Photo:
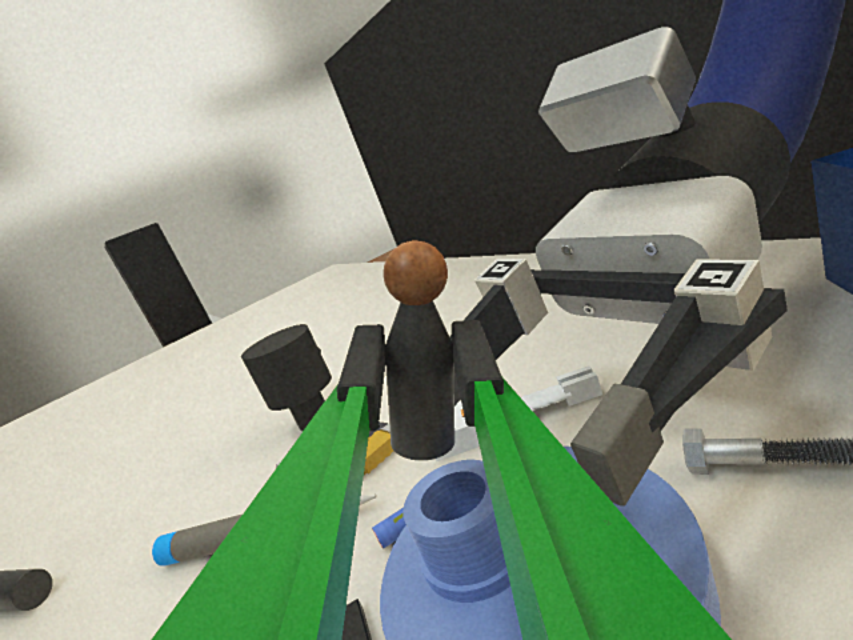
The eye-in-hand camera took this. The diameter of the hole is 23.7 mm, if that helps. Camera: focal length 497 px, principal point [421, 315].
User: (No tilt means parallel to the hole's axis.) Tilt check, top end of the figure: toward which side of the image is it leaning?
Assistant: Right
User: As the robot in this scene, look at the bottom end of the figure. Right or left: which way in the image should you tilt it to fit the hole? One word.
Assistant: right
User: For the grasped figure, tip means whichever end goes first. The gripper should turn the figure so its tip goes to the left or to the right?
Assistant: So the tip goes to the right.
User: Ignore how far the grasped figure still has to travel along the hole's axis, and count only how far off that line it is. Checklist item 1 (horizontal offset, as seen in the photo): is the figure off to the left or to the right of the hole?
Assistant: Left
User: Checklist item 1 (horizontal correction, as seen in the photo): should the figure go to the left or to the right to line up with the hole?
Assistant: Right
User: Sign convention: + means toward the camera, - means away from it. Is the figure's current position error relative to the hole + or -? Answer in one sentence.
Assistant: The error is -.
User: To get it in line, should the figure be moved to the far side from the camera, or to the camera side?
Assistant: To the camera side, 1.6 mm.
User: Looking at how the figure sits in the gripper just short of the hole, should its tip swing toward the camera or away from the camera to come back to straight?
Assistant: Its tip should swing 4.3° toward the camera.
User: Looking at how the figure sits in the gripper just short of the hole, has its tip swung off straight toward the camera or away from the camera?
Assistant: Its tip has swung 4.3° away from the camera.
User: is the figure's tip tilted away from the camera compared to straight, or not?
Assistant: yes
